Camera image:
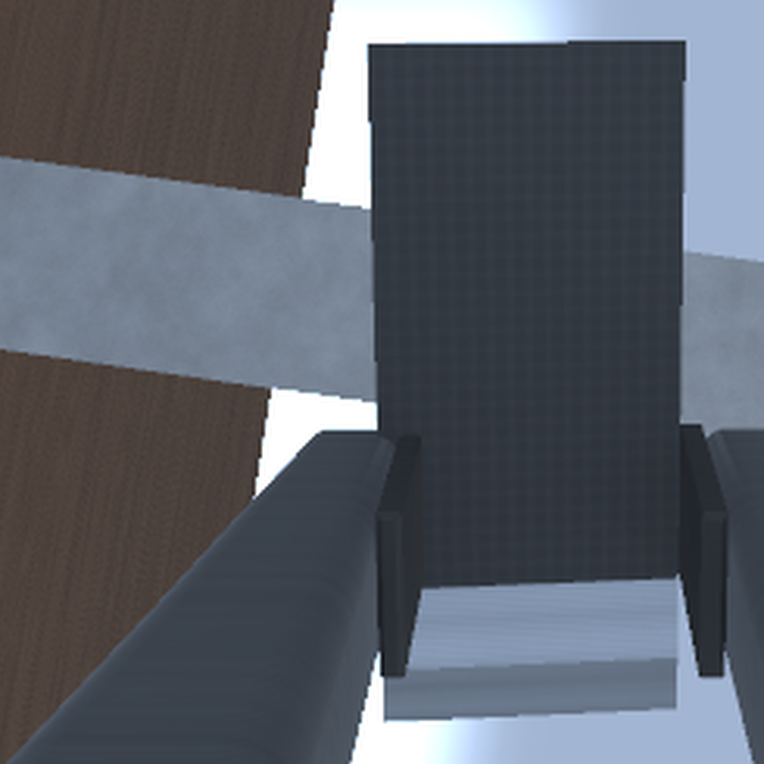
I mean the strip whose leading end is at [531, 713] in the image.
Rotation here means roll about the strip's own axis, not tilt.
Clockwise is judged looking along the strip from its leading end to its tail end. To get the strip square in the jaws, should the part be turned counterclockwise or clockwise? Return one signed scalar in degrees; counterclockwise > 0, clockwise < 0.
5
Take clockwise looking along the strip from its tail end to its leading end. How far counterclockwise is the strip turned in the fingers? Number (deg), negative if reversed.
5
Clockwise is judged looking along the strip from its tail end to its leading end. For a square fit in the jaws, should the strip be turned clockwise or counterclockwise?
Clockwise
